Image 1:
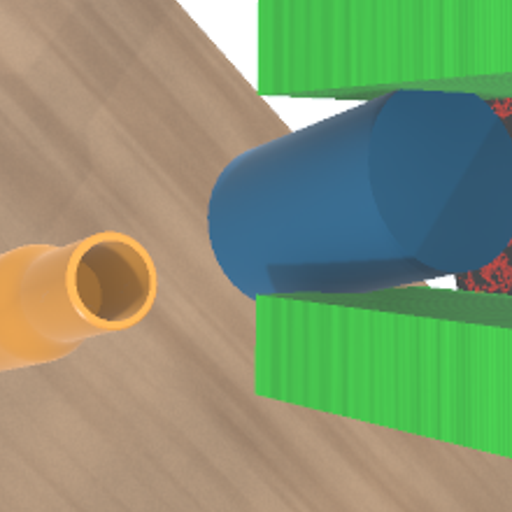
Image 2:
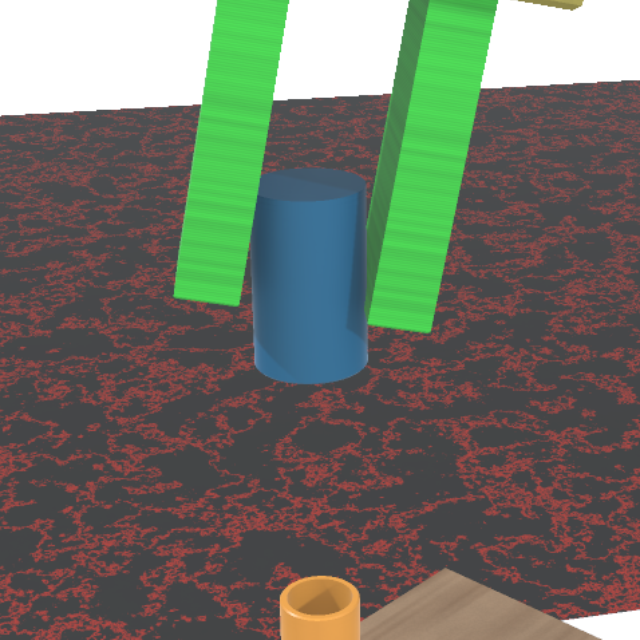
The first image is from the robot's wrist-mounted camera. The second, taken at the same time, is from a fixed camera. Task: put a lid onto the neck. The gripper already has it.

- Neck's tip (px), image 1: [113, 280]
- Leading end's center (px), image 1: [278, 226]
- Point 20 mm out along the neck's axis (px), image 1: [181, 260]
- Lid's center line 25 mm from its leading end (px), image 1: [419, 183]
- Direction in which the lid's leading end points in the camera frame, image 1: [-0.54, 0.19, 0.82]
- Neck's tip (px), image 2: [319, 596]
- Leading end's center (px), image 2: [311, 361]
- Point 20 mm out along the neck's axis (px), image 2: [317, 491]
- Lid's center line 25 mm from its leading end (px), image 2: [307, 210]
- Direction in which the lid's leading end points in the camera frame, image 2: [0.00, 0.94, 0.33]
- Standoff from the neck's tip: 43.0 mm
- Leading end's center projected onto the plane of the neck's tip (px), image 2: [317, 596]
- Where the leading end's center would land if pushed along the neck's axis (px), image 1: [113, 277]

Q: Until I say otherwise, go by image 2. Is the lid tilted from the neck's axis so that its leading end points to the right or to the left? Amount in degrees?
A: 0 deg

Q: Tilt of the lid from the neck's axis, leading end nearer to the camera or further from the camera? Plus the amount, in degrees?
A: 0 deg
